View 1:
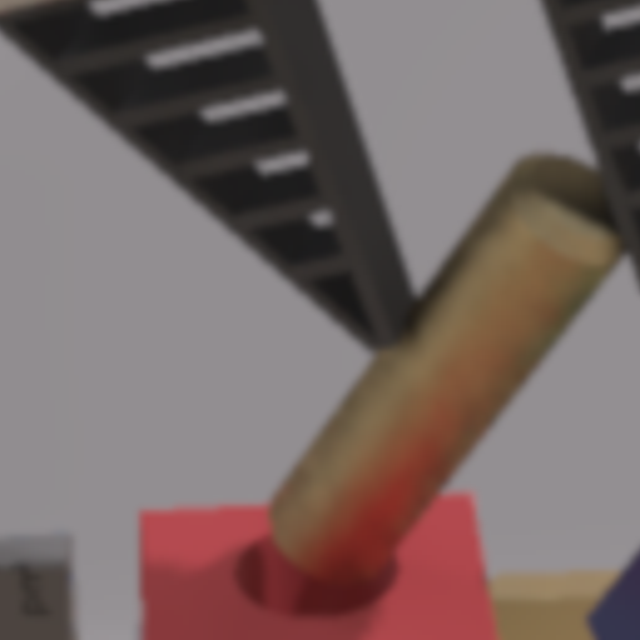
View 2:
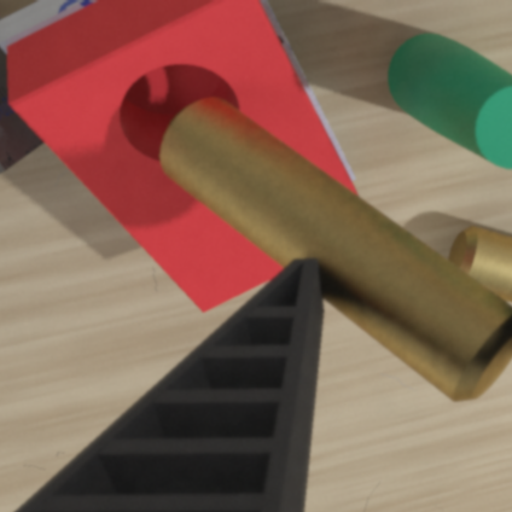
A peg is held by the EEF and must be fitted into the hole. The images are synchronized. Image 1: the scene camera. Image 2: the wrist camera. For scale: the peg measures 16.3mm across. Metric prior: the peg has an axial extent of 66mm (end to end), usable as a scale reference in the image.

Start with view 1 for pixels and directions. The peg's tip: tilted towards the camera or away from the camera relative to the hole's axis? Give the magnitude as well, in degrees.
away, 16 degrees
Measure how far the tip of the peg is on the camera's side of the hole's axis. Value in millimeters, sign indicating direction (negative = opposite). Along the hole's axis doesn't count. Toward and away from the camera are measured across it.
1
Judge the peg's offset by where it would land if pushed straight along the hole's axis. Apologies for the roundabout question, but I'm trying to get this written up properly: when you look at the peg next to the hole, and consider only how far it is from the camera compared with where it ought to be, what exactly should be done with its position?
Move it farther from the camera
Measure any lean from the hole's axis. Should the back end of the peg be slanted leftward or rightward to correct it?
It should be slanted leftward.
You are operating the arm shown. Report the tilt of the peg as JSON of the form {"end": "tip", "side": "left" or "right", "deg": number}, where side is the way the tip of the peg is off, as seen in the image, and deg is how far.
{"end": "tip", "side": "left", "deg": 26}
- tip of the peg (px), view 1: (321, 539)
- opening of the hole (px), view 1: (316, 569)
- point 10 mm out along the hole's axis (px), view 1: (315, 502)
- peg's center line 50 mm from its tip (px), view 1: (511, 287)
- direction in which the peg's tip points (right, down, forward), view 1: [-0.52, 0.62, 0.59]
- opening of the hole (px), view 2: (181, 116)
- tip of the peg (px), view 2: (191, 134)
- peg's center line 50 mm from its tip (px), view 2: (412, 300)
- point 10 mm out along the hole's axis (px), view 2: (190, 150)
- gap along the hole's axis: 5 mm
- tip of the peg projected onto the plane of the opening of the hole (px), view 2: (186, 118)
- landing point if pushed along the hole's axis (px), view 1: (322, 573)
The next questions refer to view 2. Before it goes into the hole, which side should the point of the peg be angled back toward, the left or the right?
It should be angled back toward the right.
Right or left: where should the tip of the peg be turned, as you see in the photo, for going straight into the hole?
right
